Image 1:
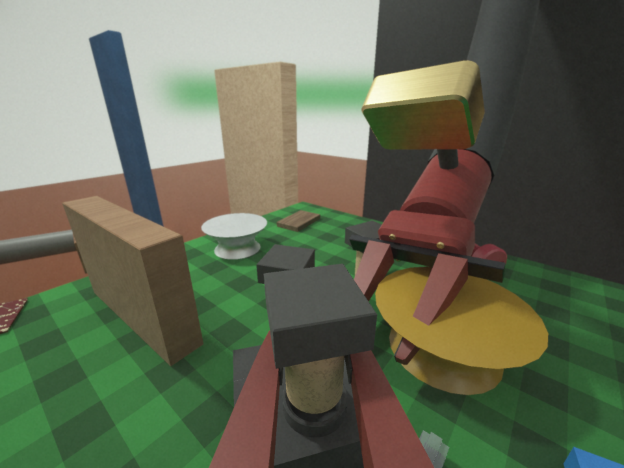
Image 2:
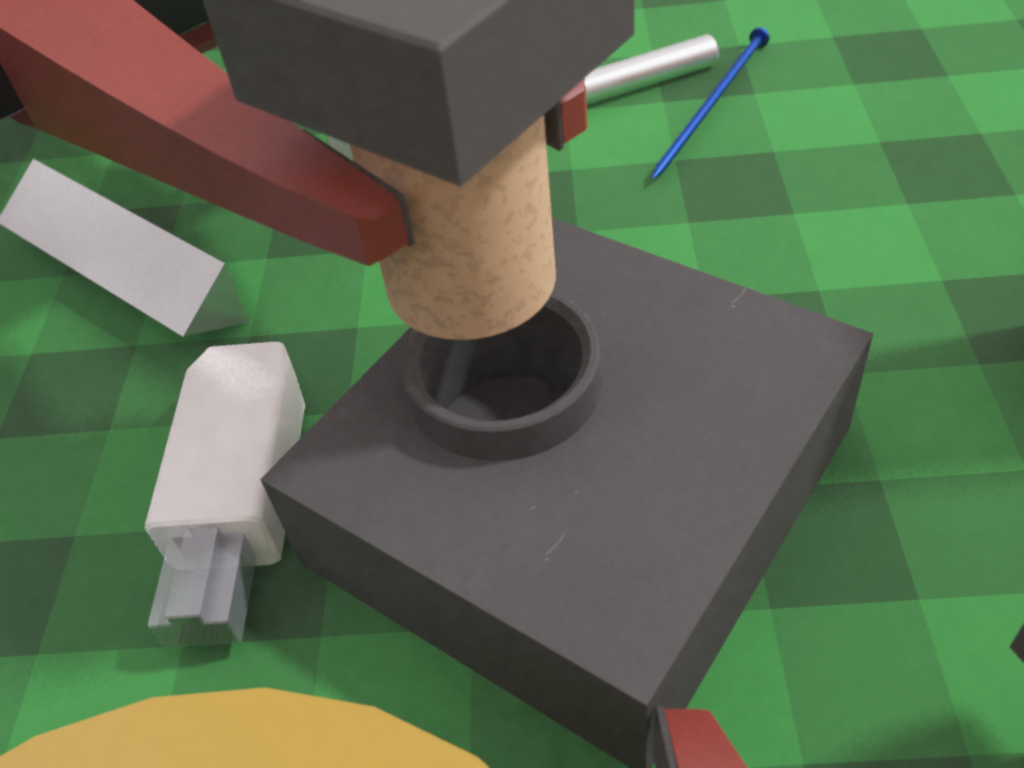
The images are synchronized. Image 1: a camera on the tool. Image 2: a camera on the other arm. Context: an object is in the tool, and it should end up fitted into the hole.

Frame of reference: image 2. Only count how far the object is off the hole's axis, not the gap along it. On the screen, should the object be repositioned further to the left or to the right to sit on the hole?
It should be repositioned further to the right.
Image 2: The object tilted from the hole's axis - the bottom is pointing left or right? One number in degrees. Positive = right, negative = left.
0
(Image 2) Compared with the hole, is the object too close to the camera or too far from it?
Too far
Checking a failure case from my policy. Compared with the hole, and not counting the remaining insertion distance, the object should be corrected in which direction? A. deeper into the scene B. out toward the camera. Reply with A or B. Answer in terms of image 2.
B
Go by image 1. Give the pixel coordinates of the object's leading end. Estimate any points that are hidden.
[314, 388]
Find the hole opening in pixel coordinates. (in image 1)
[314, 393]
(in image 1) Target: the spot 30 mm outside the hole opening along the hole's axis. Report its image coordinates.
[315, 342]
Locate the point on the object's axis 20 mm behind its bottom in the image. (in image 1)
[314, 352]
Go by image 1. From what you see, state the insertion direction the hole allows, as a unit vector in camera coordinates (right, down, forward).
[0.00, 0.91, 0.40]
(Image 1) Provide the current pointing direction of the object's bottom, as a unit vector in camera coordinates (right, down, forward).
[0.00, 0.91, 0.41]
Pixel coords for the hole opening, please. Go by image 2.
[499, 351]
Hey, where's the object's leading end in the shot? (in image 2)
[471, 285]
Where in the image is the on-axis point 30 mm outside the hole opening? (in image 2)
[473, 182]
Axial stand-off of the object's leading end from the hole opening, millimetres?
10 mm
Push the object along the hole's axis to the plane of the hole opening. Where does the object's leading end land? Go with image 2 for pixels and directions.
[480, 333]
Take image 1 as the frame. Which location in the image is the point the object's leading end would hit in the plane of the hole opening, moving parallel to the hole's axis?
[314, 403]
